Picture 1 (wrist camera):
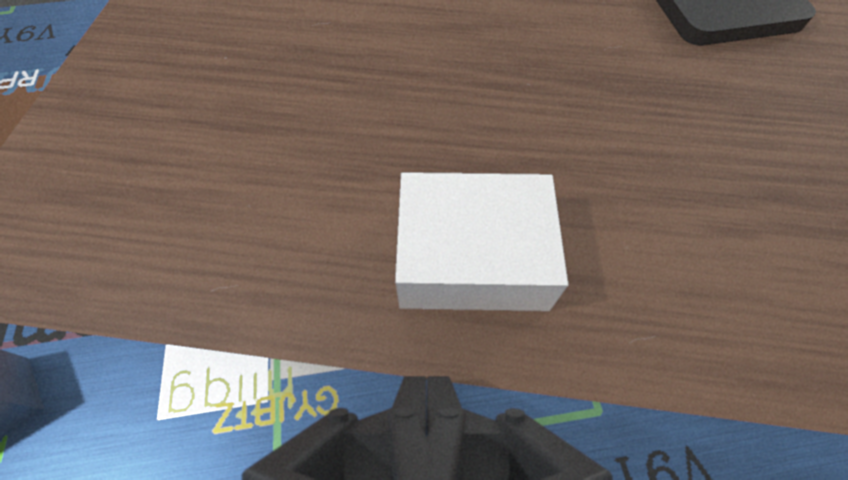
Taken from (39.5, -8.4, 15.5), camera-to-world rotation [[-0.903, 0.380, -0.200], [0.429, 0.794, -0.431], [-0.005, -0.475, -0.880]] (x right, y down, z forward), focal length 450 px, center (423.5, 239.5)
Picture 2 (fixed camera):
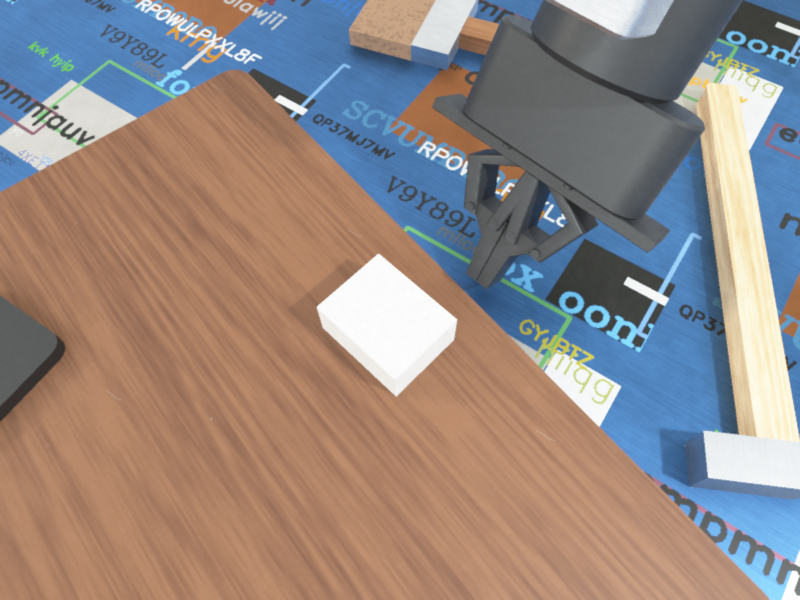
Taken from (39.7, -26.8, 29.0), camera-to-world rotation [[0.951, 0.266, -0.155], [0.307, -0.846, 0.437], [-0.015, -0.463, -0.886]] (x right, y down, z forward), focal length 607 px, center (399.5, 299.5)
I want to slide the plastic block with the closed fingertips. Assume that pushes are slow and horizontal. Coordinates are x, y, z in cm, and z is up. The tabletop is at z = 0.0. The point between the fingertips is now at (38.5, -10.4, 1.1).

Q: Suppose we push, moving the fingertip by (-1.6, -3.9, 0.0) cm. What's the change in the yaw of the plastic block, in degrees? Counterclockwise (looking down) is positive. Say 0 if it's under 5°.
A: -18

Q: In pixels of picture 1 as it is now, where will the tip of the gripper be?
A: (419, 275)

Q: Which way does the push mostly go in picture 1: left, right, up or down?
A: up

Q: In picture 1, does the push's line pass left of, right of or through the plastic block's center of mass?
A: Left of it

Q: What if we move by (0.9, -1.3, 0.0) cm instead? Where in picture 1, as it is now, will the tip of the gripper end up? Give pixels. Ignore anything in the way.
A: (382, 376)
